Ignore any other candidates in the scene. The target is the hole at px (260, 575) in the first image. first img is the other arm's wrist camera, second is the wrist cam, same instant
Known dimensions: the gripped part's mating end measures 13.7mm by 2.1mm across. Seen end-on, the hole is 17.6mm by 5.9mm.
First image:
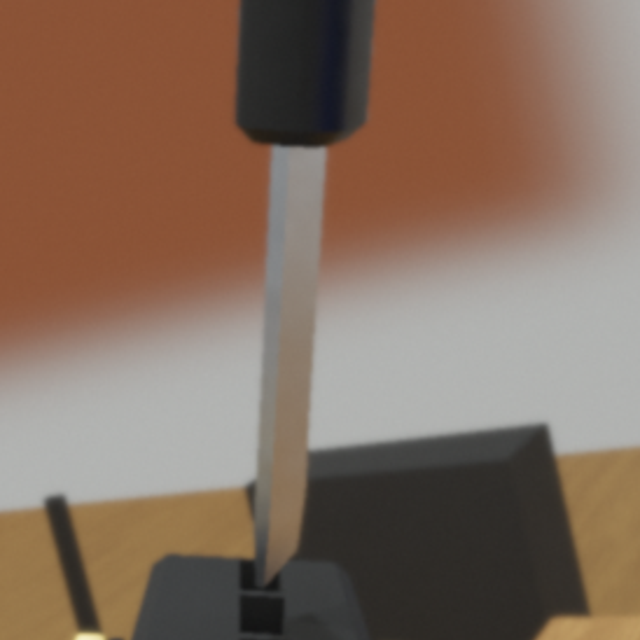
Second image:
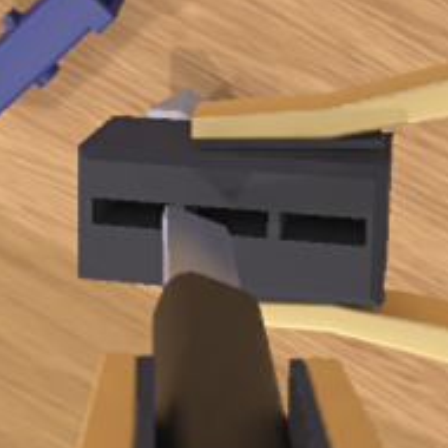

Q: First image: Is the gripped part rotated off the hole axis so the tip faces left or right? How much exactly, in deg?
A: 0°
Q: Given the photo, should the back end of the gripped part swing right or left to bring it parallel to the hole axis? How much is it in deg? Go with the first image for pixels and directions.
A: 0°
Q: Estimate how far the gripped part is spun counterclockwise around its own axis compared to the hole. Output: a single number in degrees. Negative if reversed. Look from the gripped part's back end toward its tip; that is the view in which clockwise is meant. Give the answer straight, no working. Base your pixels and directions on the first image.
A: -21
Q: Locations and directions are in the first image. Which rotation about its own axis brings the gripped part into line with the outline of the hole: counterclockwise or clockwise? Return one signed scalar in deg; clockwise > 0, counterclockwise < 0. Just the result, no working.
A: -21
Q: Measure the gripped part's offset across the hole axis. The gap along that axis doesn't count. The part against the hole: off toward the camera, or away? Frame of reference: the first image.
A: toward the camera
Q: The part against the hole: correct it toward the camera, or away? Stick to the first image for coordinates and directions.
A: away
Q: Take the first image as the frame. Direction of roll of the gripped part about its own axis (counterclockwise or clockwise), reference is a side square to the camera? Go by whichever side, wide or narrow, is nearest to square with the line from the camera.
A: clockwise
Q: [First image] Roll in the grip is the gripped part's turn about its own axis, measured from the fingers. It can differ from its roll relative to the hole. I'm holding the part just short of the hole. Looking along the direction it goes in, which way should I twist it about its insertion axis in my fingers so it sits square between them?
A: Counterclockwise
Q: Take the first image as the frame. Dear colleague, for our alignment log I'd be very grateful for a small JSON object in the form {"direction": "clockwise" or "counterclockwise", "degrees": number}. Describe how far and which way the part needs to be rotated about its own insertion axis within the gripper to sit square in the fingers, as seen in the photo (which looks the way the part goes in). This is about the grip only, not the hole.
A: {"direction": "counterclockwise", "degrees": 21}
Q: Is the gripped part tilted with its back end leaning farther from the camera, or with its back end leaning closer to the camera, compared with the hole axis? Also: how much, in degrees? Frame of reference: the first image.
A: closer, 12°
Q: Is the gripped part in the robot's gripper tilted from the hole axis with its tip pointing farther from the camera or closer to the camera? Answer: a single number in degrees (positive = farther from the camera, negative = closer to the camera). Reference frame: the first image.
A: +12
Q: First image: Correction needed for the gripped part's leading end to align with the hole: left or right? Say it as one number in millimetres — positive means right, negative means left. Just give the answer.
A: -2.1
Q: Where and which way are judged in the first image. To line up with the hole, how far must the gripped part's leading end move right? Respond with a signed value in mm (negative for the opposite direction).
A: -2.1
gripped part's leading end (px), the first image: (277, 567)
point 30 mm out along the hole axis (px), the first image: (270, 364)
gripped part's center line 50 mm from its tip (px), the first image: (298, 184)
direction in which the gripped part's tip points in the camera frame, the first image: [-0.02, 0.95, 0.30]
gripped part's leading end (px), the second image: (195, 217)
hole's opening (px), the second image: (132, 214)
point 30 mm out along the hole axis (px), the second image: (97, 257)
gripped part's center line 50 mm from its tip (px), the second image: (205, 302)
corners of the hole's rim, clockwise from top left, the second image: (92, 197), (173, 203), (173, 230), (91, 224)
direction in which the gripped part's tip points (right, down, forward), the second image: [0.05, -0.16, 0.99]
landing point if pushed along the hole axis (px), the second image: (199, 211)
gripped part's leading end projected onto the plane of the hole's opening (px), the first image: (275, 603)
